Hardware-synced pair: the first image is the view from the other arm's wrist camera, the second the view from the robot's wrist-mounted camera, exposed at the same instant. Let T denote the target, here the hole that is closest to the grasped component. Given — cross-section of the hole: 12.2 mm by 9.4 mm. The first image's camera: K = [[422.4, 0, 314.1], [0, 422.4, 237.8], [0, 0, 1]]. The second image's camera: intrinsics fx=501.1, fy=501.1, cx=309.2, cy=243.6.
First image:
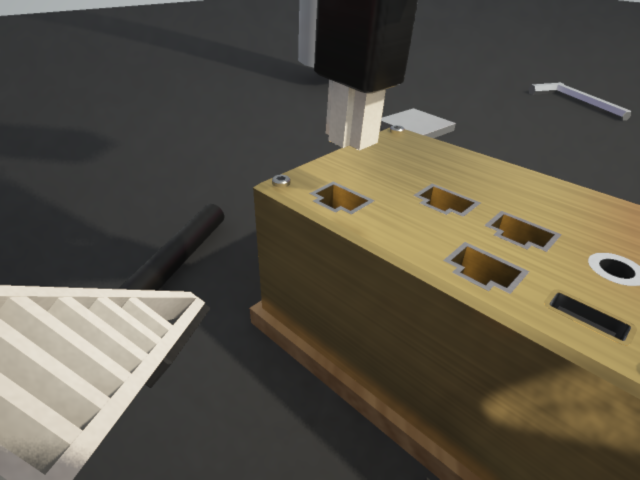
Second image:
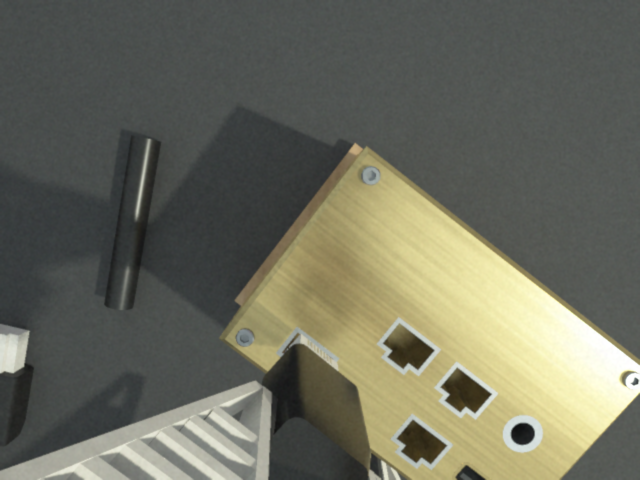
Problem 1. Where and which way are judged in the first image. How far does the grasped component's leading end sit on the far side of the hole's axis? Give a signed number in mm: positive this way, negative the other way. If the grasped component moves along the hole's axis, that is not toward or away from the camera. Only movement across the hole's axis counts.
4.6

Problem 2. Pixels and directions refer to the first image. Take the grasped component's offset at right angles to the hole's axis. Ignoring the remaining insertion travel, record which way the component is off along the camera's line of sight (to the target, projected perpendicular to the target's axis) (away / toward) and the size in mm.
Away, 4.6 mm

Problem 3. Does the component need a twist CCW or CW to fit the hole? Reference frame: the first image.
It needs a 3° twist CCW.

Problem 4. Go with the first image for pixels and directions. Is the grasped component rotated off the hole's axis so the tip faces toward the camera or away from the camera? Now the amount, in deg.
away, 3 degrees

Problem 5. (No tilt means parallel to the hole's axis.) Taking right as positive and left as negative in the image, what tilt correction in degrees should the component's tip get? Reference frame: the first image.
2°

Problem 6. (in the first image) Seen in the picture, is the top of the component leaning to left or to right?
right
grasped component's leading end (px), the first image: [351, 138]
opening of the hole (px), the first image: [341, 197]
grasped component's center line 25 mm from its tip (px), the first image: [363, 30]
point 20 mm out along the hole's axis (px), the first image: [346, 122]
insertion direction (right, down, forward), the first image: [-0.02, 0.81, 0.58]
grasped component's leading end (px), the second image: [310, 357]
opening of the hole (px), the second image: [307, 355]
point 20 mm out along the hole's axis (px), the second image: [304, 385]
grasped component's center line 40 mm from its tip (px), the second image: [310, 456]
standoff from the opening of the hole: 14.2 mm
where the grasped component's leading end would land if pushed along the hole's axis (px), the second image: [312, 339]
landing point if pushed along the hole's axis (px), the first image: [347, 188]

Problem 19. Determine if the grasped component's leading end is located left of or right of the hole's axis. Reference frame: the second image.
right

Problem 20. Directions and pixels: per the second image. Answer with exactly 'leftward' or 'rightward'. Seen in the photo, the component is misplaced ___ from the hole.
rightward
